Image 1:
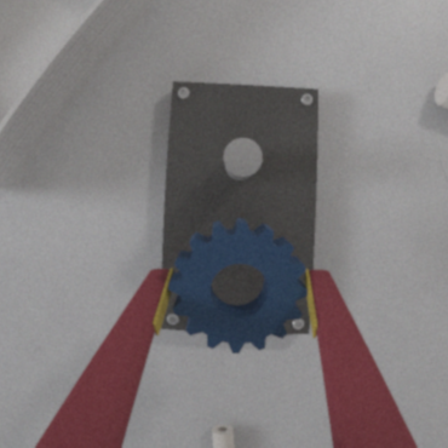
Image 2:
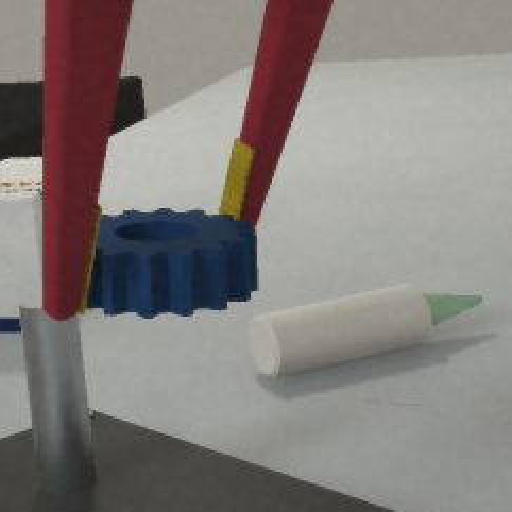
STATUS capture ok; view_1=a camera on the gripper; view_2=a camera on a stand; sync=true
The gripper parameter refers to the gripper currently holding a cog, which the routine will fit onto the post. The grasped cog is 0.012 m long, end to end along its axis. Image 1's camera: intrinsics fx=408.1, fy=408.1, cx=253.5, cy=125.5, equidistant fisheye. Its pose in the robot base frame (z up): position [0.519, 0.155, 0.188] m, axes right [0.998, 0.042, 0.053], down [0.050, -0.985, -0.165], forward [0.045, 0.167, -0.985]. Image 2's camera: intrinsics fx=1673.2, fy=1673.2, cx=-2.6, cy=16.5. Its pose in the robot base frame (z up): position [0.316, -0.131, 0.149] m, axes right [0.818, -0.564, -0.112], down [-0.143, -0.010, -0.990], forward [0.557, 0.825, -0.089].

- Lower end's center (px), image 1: (237, 280)
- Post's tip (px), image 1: (243, 157)
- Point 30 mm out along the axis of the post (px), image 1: (246, 147)
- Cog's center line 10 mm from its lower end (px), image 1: (239, 289)
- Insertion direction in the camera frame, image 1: [-0.05, 0.16, 0.98]
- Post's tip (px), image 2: (47, 300)
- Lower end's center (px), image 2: (157, 289)
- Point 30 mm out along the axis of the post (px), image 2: (32, 166)
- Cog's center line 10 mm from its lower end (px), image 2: (155, 240)
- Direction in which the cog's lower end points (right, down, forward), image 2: [0.05, 0.99, 0.11]
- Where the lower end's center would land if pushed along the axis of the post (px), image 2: (162, 330)
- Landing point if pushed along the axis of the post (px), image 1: (237, 275)

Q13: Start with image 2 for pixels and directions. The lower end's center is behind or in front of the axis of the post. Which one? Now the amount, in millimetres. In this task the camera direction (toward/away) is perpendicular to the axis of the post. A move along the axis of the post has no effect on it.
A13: 32.0 mm in front

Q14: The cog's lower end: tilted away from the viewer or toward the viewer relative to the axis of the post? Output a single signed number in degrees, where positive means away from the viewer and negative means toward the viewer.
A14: 1.0

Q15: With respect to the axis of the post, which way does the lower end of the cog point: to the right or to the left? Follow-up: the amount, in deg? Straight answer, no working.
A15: 3.6° left

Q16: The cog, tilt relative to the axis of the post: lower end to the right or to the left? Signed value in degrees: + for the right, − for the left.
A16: -3.6

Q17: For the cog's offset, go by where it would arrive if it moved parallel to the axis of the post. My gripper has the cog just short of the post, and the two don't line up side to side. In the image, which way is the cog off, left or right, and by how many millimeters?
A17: Right, 23.3 mm

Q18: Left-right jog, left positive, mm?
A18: 23.3 mm

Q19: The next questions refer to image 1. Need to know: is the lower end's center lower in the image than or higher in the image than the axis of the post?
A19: Lower

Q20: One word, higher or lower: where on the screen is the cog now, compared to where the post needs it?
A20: lower
